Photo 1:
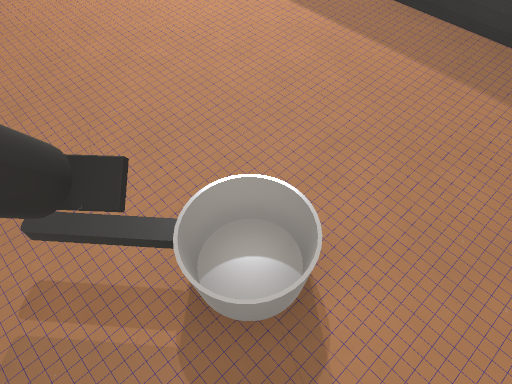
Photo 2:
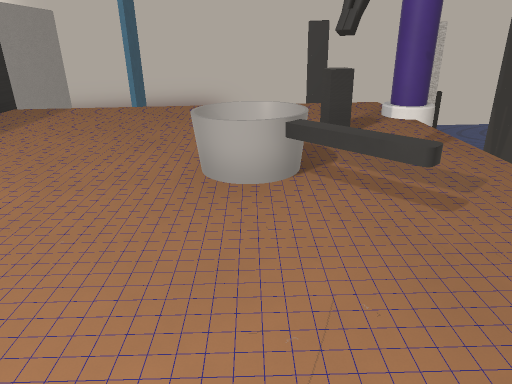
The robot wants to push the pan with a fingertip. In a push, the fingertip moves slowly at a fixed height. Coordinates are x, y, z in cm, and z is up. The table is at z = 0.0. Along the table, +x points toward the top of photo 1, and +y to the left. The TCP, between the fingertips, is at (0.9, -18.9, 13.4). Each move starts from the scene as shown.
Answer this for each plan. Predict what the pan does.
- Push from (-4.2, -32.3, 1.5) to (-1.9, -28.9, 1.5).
It slides, and turns clockwise by about 10° (seen from above).
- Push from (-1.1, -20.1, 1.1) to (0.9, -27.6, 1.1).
It slides, and turns counterclockwise by about 25° (seen from above).
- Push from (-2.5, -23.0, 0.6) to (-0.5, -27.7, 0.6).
It slides, and turns counterclockwise by about 25° (seen from above).
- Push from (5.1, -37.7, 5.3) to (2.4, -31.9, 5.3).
It slides, and turns clockwise by about 15° (seen from above).
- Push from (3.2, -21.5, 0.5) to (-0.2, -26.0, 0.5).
It slides, and turns counterclockwise by about 30° (seen from above).
